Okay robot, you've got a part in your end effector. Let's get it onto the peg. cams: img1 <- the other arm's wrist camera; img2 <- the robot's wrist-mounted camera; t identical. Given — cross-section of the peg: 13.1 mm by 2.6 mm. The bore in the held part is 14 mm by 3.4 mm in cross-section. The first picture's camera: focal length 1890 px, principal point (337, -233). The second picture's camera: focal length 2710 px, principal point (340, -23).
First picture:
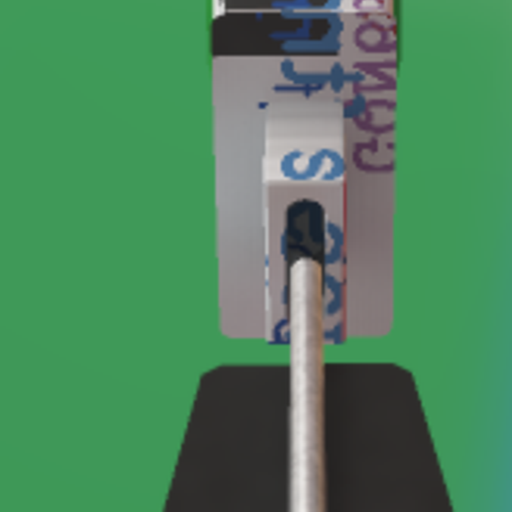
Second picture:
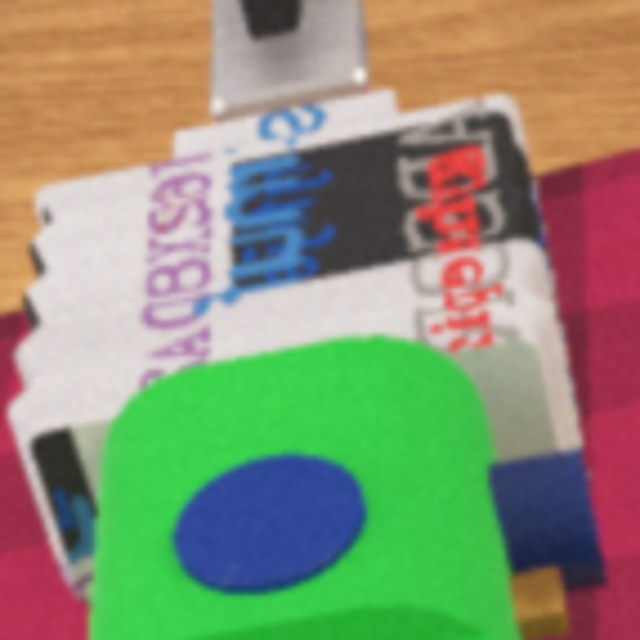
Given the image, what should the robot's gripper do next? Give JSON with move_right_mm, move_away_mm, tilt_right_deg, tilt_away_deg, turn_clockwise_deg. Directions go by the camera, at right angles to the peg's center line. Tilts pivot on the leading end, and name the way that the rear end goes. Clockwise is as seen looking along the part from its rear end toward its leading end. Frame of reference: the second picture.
{"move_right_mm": 0.0, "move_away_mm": 0.0, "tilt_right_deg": 0, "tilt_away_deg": 0, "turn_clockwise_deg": 0}

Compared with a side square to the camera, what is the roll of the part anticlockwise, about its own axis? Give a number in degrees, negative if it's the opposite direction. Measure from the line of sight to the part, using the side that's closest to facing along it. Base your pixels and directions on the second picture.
+11
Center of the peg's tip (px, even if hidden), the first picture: (306, 318)
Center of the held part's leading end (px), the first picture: (305, 266)
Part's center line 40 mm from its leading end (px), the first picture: (304, 24)
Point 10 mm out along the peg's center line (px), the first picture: (305, 242)
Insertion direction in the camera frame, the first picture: [0.02, 0.39, -0.92]
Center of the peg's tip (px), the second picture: (290, 101)
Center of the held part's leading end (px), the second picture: (292, 146)
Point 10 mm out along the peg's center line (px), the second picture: (293, 168)
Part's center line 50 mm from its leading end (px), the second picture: (306, 575)
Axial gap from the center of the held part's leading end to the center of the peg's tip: 6.8 mm
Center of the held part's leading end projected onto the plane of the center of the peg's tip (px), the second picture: (290, 101)
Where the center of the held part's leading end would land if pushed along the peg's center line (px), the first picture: (306, 318)

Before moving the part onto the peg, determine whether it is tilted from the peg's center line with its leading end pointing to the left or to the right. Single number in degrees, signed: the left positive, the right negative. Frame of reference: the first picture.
0
